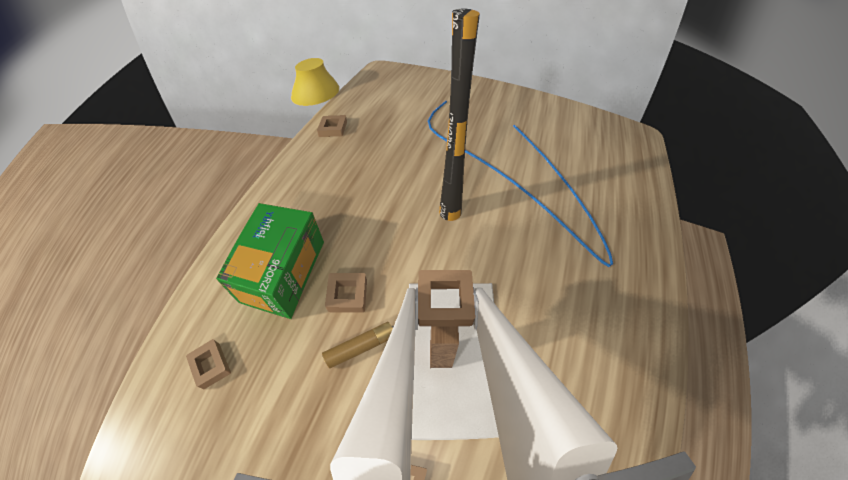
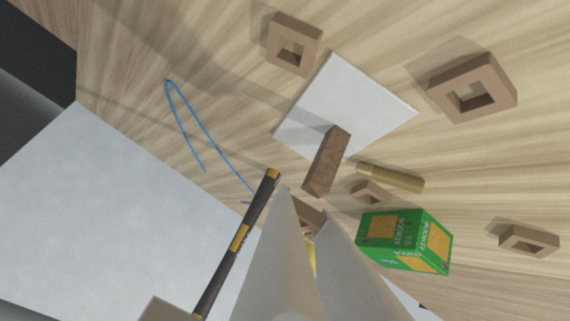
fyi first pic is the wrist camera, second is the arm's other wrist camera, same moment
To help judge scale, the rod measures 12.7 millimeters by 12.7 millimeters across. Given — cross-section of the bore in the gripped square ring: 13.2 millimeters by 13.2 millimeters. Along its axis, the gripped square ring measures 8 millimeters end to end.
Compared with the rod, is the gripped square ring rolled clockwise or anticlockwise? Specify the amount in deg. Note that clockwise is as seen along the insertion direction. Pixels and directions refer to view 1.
0.0°
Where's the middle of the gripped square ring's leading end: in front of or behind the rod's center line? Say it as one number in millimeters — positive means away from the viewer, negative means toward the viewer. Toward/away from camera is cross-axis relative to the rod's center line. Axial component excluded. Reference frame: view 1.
+10.3
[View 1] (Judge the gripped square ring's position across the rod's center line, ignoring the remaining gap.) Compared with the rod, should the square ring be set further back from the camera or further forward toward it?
Further forward
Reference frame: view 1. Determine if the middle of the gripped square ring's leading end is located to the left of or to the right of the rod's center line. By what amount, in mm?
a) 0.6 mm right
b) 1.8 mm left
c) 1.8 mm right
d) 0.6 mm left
b
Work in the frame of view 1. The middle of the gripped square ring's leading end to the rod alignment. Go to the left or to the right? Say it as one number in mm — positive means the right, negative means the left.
+1.8
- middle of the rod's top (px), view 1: (445, 330)
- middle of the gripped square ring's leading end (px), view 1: (445, 302)
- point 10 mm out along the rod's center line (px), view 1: (446, 322)
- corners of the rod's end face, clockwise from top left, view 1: (431, 318), (458, 318), (459, 343), (431, 343)
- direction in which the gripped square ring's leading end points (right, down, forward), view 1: [0.00, 0.58, 0.82]
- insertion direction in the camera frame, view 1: [0.00, 0.58, 0.82]
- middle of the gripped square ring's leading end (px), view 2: (300, 208)
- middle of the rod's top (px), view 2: (313, 191)
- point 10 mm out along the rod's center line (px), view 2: (307, 206)
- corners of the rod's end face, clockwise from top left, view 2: (300, 188), (309, 182), (328, 194), (317, 199)
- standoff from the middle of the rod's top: 9.4 mm
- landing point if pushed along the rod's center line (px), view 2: (306, 195)
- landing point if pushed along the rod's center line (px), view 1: (444, 310)
